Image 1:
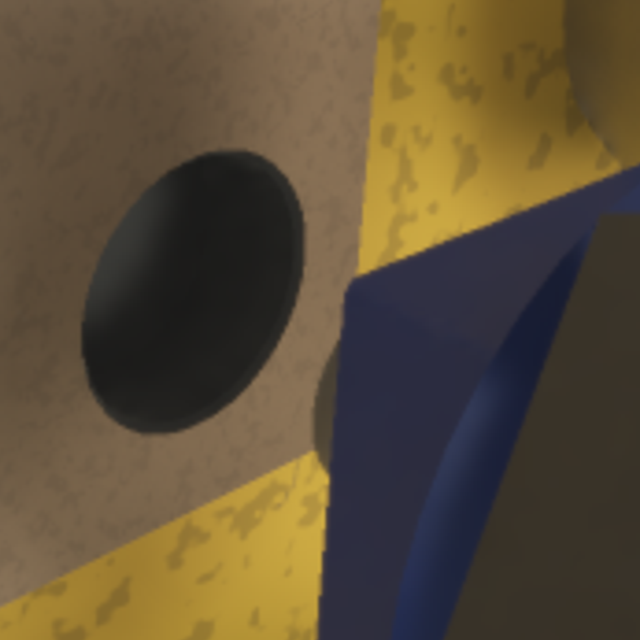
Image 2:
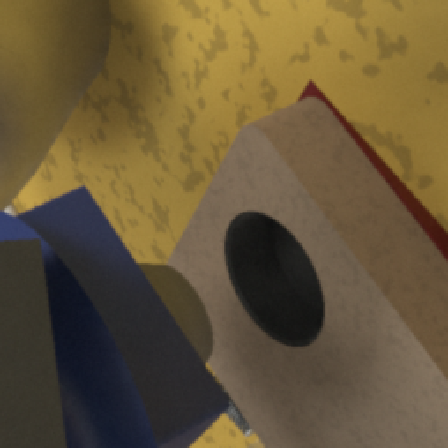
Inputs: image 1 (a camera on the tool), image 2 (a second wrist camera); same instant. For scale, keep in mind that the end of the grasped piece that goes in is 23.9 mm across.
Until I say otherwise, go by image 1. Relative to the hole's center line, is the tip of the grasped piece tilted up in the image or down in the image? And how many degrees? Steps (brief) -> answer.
Tip at [387, 381]
10 mm back along its center line: [481, 426]
If it were straight, that would be at [481, 426]
The difference has a component of 0.0 px down in the image
At about 12.02 px/mm, that's 0.0 / 12.02 = 0.0 mm
Its tail end leans asin(0.0 / 10) = 0° that way
=> 0°

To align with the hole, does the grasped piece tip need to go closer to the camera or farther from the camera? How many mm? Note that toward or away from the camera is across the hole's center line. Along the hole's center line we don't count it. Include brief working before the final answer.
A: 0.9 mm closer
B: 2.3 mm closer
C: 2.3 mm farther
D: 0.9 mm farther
Image 1: tip at [387, 381], hole at [200, 294]
Image 2: tip at [179, 313], hole at [271, 280]
Let g be the gap along the axis, d the offset away from image 1's camera, and s the offset downward in image 1
s ≈ -0.2 mm
In image 1 it looks 16.5 mm out along the axis: 0.79 g + 0.62 d = 16.5
In image 2 it looks -2.2 mm across the axis (down is positive): -0.93 d + 0.36 s = -2.2
Solving: g = 19.1 mm, d = 2.3 mm
=> B

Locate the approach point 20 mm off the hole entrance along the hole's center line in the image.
[380, 380]

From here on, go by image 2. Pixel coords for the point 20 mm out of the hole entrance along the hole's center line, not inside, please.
[180, 327]

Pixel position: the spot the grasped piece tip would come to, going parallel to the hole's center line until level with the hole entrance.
[267, 268]

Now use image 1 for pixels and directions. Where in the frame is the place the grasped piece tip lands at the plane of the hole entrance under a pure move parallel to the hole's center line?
[217, 300]

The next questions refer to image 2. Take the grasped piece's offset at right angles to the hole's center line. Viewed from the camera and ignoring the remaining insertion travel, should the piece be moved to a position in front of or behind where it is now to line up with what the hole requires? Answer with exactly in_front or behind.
behind

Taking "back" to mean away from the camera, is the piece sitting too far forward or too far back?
too far forward
